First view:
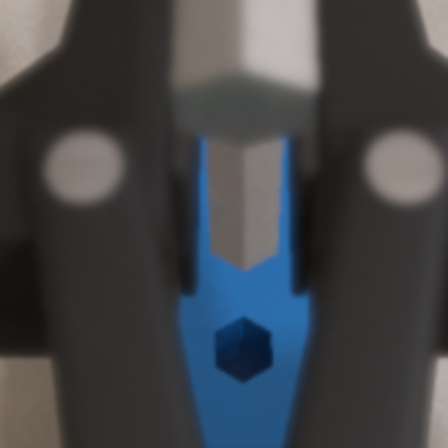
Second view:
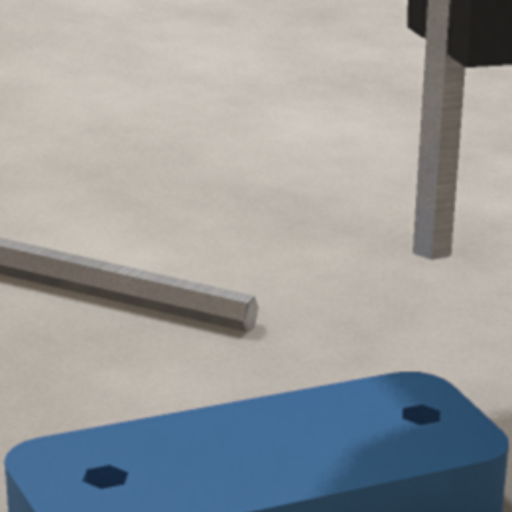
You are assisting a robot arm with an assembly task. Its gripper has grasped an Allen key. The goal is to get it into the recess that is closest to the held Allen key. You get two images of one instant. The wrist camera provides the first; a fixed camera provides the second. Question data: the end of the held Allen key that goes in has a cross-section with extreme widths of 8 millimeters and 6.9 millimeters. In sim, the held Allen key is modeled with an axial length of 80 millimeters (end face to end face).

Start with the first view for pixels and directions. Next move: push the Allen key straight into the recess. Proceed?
Yes. It's lined up and straight, so slide it straight in.
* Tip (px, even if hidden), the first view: (243, 236)
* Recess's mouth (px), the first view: (243, 349)
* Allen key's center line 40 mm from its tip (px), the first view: (244, 32)
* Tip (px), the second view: (432, 252)
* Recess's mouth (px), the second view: (421, 414)
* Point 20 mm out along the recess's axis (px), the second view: (428, 318)
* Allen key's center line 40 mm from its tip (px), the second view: (447, 28)
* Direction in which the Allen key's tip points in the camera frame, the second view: [-0.11, 0.82, 0.57]
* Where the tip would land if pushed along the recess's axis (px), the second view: (420, 414)
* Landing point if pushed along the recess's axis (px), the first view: (243, 348)
